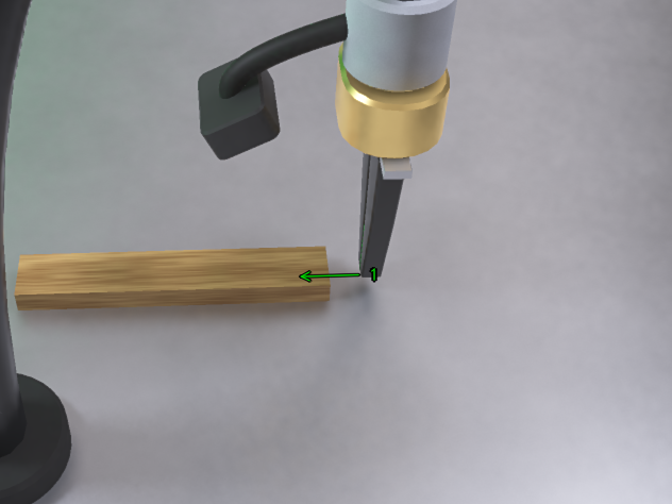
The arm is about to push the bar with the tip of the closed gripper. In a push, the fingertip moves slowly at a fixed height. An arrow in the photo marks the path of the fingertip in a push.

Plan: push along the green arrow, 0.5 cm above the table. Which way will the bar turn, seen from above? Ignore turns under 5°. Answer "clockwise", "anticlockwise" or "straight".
straight
